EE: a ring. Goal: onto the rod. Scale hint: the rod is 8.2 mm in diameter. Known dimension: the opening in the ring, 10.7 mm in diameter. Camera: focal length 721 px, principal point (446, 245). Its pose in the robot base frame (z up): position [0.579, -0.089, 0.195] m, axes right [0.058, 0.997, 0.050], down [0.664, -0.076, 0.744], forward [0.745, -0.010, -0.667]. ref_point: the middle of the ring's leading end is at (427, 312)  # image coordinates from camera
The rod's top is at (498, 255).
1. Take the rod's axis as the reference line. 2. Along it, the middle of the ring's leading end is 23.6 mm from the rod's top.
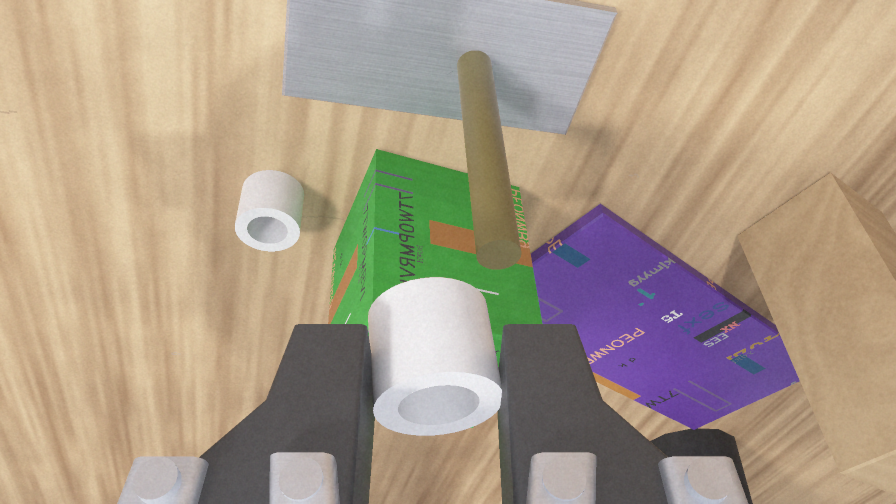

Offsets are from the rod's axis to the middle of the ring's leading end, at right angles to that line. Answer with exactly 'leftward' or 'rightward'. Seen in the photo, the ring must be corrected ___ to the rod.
rightward
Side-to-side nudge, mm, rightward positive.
12.2 mm
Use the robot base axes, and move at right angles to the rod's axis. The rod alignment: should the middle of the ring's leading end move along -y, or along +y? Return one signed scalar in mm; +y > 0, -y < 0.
12.5
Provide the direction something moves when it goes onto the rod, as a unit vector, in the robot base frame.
[0.00, 0.00, -1.00]
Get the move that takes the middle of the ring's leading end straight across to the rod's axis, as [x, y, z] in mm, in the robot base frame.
[16.1, 12.5, 0.0]
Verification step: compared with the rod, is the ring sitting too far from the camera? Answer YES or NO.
NO
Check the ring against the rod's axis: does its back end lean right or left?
Right
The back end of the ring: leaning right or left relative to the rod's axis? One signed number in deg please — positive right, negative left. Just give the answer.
4
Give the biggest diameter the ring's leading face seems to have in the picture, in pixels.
119
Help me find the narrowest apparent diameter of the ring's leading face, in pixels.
68
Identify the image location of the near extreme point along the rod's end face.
(498, 240)
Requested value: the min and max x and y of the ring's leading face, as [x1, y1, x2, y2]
[368, 275, 486, 344]
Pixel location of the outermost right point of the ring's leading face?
(486, 304)
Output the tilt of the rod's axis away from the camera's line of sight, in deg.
49
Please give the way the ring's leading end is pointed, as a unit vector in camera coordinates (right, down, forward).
[-0.12, -0.76, 0.64]
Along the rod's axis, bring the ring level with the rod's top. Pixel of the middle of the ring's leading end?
(423, 197)
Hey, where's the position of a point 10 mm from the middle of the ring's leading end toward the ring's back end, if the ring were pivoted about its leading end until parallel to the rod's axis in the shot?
(430, 372)
